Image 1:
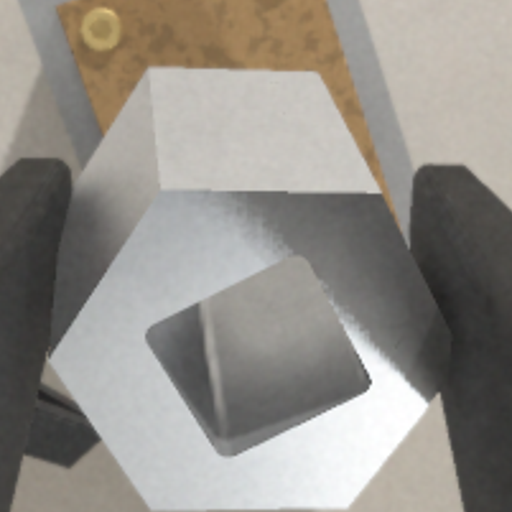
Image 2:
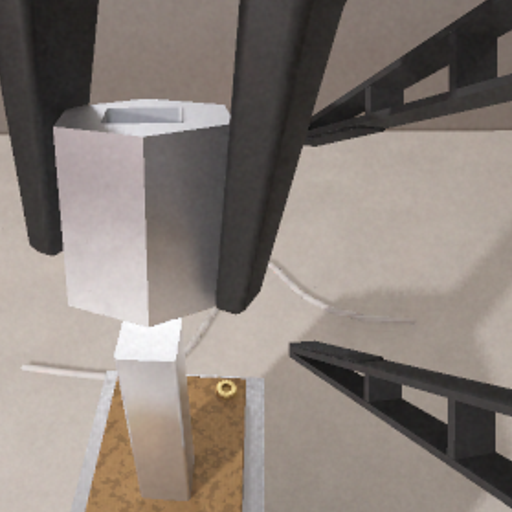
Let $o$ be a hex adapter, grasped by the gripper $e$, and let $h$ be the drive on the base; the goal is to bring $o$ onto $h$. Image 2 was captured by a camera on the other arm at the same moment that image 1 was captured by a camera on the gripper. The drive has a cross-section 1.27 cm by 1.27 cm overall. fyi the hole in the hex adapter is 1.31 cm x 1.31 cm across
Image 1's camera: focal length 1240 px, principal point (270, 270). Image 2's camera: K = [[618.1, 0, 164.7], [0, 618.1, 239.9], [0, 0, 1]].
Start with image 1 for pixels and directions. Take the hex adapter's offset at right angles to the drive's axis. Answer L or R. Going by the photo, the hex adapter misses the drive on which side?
L

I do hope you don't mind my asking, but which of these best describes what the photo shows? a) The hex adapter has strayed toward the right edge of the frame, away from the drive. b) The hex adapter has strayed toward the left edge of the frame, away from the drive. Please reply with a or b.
b

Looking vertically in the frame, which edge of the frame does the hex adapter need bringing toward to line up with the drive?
The bottom edge

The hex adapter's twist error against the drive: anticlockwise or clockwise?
The twist error is anticlockwise.

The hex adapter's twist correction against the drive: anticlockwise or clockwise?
The twist correction is clockwise.

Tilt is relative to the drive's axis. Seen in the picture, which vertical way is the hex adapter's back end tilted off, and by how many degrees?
Down, 15°

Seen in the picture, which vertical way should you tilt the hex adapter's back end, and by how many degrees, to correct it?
Up, 15°

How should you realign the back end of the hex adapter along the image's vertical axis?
Tilt it up

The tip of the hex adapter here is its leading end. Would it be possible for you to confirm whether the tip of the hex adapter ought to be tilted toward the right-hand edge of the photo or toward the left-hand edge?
It ought to be tilted toward the right-hand edge.

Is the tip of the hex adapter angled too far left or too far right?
Too far left
